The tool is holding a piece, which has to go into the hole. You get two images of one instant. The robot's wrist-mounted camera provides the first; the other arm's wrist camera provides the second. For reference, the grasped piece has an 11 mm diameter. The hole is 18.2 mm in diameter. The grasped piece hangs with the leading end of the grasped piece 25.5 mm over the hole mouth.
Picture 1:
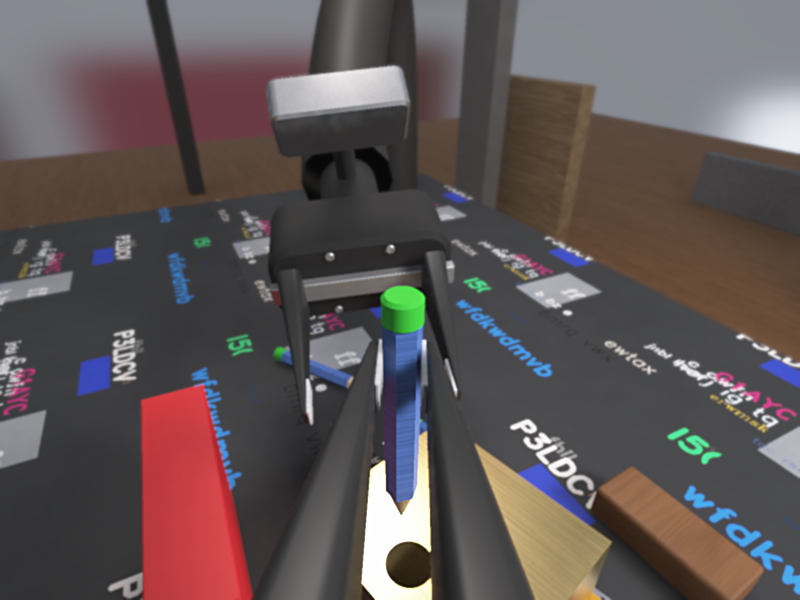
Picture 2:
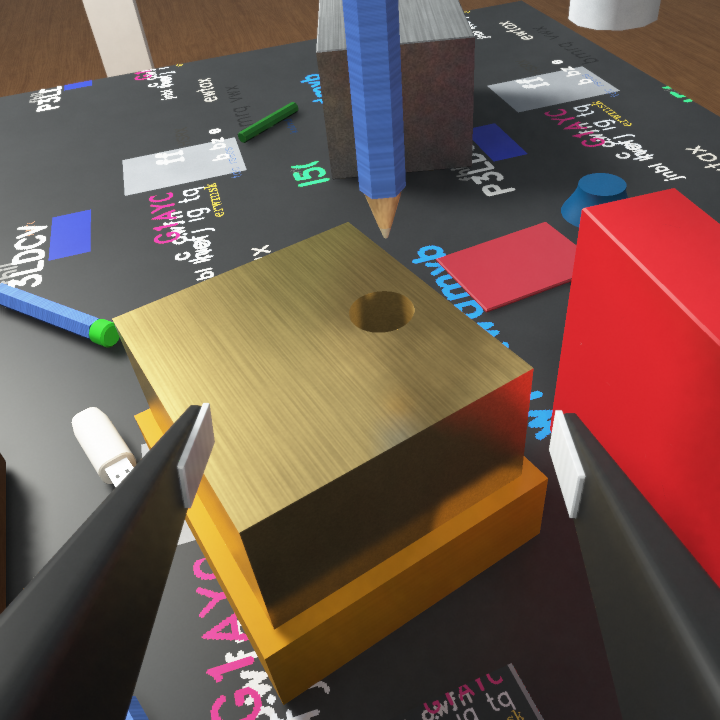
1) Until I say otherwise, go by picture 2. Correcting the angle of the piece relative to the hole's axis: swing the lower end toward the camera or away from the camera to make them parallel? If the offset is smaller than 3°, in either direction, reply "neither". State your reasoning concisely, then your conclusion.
If it were straight, the piece would be seen about 57° from end-on
It's seen about 57° from end-on
Its back end leans 57 - 57 = 0°
Answer: neither
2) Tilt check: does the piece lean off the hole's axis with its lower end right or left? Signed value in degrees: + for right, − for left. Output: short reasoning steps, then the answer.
Lower end at x=385, y=237
50 mm back along its center line: x=371, y=24
If it were straight, that would be at x=370, y=25
The difference has a component of 1.5 px right
At about 5.0 px/mm, that's 1.5 / 5.0 = 0.3 mm
Its back end leans asin(0.3 / 50) = 0° that way
Answer: 0
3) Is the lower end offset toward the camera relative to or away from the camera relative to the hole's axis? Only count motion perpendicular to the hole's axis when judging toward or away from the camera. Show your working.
Picture 2: lower end at x=385, y=237, hole at x=381, y=311
Picture 1: lower end at x=401, y=514, hole at x=409, y=563
Let g be the gap along the axis, d the offset away from picture 2's camera, and s the offset to the right in picture 2
s ≈ 2.7 mm
In picture 2 it looks 18.2 mm out along the axis: 0.78 g + 0.63 d - 0.01 s = 18.2
In picture 1 it looks 14.6 mm out along the axis: 0.51 g - 0.83 d - 0.22 s = 14.6
Solving: g = 25.5 mm, d = -2.6 mm
Answer: toward
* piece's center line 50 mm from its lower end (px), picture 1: x=402, y=405
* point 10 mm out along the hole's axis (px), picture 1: x=409, y=547
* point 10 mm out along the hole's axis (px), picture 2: x=379, y=282
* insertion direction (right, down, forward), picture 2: [0.08, 0.74, 0.67]
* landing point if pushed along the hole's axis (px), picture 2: x=391, y=316
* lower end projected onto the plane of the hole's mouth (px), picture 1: x=400, y=558
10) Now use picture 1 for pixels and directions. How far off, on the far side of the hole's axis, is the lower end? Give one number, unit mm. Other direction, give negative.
+1.8
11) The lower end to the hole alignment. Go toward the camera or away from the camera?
toward
